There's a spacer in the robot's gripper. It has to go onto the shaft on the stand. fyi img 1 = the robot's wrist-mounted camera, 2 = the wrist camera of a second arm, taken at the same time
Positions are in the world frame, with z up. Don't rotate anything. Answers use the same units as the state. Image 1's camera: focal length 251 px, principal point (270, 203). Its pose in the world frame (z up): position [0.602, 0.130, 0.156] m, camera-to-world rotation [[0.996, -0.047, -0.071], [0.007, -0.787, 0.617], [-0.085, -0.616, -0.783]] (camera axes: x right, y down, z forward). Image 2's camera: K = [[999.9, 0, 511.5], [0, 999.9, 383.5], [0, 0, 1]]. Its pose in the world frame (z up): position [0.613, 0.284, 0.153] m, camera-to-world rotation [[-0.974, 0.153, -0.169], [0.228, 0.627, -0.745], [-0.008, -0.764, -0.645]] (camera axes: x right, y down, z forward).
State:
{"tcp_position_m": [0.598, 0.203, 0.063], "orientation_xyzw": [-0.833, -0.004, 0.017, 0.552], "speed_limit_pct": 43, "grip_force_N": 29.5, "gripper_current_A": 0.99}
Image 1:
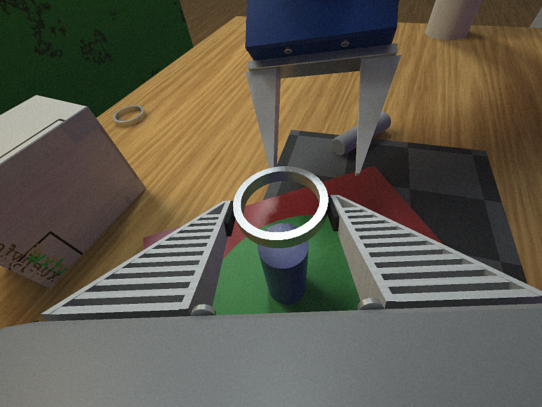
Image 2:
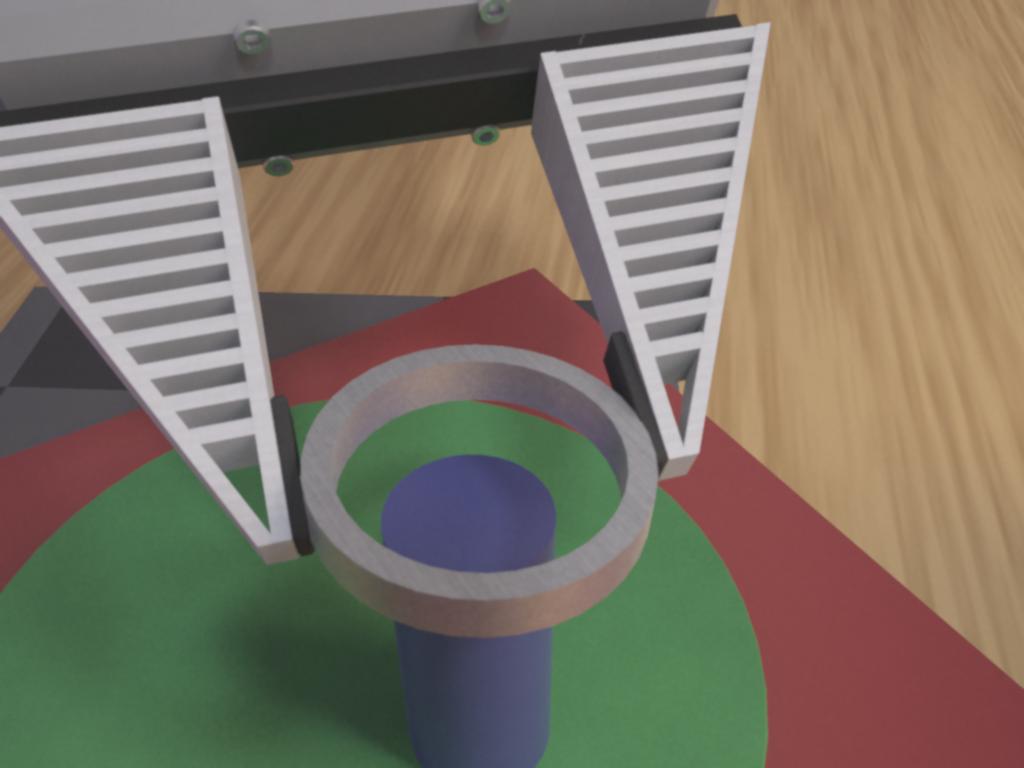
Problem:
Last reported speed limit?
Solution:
43%
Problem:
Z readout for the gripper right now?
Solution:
0.063 m
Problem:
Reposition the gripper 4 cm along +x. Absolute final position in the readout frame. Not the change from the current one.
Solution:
[0.638, 0.203, 0.063]
